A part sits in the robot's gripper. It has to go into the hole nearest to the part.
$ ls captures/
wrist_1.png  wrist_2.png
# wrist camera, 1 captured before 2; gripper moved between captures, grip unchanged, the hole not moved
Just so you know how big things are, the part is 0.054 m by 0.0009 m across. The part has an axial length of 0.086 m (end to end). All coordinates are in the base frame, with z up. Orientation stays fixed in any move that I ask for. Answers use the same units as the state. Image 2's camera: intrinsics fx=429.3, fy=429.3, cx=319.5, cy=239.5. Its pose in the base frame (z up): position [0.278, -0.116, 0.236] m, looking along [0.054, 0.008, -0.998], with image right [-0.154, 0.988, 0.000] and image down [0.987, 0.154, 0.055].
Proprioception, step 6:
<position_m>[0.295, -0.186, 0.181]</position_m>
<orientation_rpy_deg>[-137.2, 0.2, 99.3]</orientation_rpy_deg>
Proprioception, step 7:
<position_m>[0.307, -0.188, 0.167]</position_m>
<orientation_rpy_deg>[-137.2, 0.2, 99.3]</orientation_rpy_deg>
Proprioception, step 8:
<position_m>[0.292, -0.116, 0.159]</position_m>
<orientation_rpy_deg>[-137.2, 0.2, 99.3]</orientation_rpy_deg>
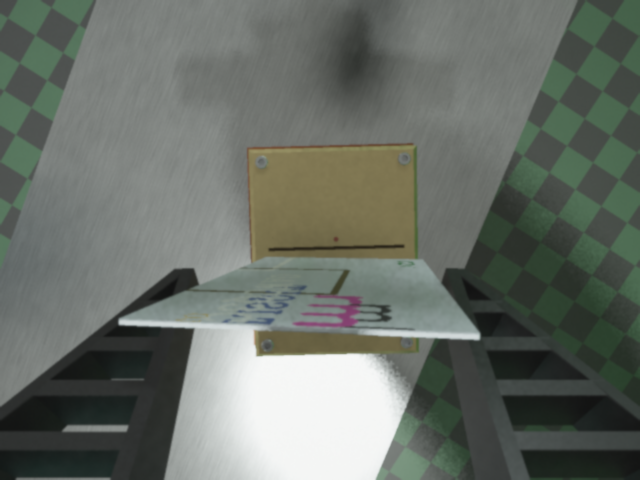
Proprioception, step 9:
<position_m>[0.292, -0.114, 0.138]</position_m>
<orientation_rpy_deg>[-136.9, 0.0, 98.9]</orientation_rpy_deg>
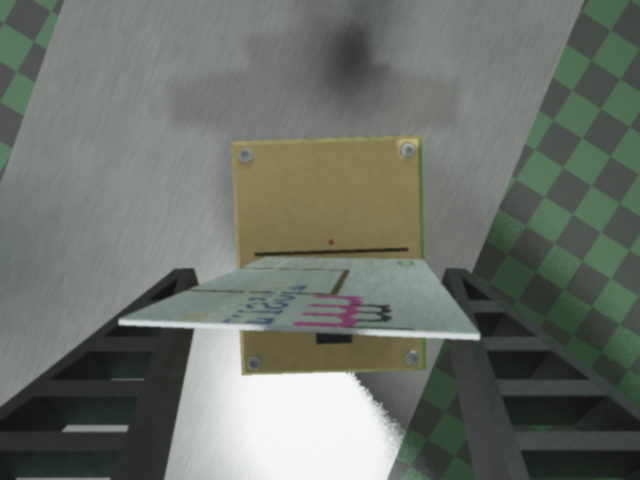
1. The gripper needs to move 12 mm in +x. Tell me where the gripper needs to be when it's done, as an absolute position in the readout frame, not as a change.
[0.304, -0.114, 0.138]
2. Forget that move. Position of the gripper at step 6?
[0.295, -0.186, 0.181]
